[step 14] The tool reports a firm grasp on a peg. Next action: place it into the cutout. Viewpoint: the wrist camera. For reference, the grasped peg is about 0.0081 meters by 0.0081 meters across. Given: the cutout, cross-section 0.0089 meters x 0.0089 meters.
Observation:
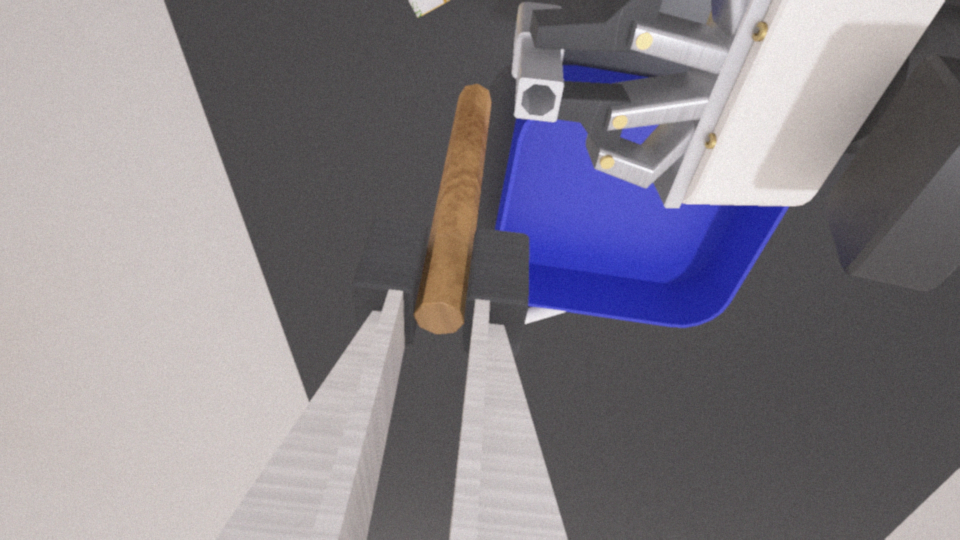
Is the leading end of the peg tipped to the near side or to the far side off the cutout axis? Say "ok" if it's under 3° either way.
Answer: ok
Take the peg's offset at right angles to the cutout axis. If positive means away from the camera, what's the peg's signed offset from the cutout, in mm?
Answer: +0.7 mm
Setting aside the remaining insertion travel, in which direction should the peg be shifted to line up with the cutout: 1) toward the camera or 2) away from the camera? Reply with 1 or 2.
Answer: 1
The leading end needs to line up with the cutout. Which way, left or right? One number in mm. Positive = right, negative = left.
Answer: 16.8
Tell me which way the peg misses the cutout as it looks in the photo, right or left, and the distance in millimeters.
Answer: Left, 16.8 millimeters
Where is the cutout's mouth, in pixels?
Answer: [538, 100]
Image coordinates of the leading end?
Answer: [475, 98]
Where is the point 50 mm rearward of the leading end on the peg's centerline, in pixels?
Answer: [455, 218]
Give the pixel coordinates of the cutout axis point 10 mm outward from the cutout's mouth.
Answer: [538, 119]
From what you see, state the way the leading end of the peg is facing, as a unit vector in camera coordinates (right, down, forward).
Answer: [0.07, -0.71, 0.70]
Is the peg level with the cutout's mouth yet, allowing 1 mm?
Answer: Yes
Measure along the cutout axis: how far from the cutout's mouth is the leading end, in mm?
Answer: 0.2 mm
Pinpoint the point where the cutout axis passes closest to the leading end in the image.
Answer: [538, 100]
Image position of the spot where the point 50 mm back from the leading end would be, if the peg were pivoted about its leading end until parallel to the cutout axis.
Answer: [455, 218]
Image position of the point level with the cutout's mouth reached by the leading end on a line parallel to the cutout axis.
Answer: [475, 98]
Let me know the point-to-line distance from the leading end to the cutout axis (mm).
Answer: 16.9 mm
